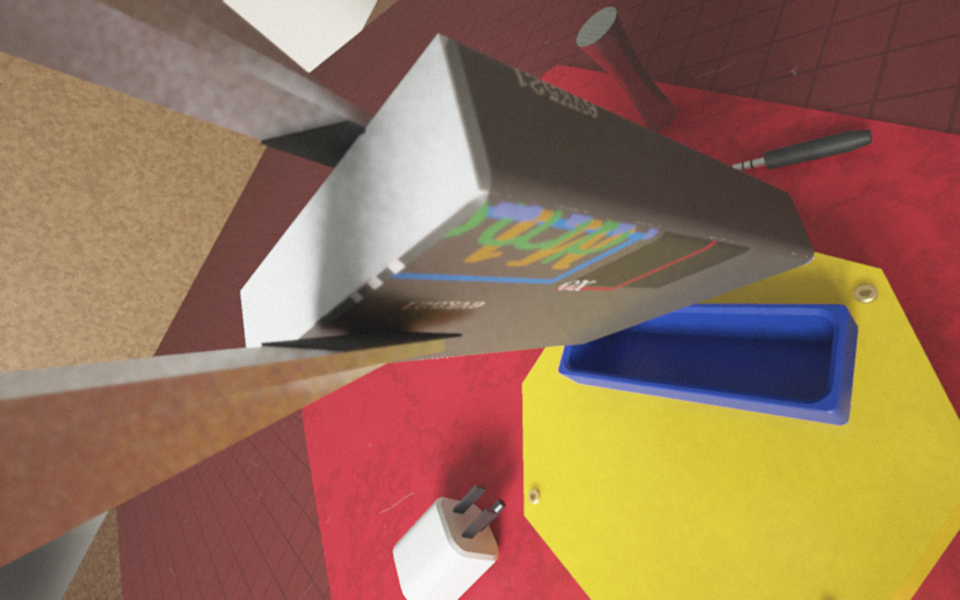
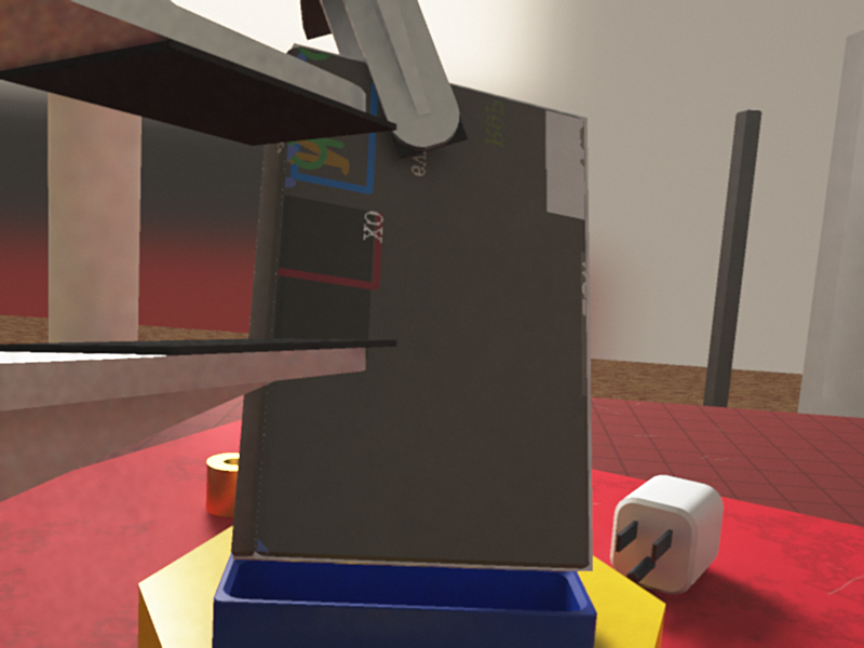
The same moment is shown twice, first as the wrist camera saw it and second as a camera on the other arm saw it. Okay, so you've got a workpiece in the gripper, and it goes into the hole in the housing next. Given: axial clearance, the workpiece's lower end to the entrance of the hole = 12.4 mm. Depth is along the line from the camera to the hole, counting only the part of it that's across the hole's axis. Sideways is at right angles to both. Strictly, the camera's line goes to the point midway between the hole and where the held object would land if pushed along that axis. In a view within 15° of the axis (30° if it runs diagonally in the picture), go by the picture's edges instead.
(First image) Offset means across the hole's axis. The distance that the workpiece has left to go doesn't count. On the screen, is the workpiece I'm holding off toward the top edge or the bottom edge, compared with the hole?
top
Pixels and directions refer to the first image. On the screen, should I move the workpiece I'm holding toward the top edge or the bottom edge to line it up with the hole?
bottom
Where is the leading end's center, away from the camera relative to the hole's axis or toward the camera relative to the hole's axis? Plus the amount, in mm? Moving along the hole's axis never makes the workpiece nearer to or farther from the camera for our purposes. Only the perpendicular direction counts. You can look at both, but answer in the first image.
12 mm away
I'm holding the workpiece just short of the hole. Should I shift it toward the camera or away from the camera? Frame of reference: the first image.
I should shift it toward the camera.
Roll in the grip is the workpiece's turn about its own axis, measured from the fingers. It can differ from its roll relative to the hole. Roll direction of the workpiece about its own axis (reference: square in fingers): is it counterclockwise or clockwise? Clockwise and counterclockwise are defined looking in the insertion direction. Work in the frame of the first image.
counterclockwise
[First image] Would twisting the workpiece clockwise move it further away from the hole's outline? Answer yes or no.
No
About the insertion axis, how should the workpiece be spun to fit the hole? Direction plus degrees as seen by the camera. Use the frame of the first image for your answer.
CW 20°
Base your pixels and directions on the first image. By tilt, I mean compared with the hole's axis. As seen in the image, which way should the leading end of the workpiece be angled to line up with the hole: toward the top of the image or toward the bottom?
bottom
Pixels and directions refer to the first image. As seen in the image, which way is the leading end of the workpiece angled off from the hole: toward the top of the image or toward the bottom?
top
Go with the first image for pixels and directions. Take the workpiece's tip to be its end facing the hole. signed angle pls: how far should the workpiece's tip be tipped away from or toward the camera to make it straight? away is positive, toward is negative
-15°
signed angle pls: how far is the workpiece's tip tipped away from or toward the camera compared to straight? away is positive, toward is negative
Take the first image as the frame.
+15°
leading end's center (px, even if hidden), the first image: (666, 279)
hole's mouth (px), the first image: (674, 344)
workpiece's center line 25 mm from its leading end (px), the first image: (625, 277)
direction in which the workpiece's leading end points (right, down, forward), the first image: [0.75, 0.00, 0.66]
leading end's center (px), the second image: (416, 565)
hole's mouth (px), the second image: (406, 580)
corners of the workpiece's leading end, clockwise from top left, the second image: (230, 558), (251, 558), (591, 571), (547, 570)
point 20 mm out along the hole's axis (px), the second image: (411, 506)
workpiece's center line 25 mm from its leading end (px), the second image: (420, 458)
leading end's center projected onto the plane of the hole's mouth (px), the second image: (413, 614)
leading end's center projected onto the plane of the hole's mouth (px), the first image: (682, 294)
